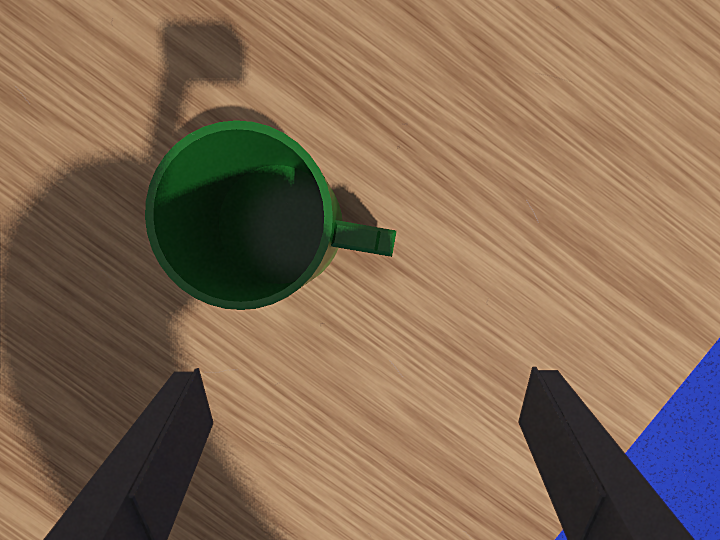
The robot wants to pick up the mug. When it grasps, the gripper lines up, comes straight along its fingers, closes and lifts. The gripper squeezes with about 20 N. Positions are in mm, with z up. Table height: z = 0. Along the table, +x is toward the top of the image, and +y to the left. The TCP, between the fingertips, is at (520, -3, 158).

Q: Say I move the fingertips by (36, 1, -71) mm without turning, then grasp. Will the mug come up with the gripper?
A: No
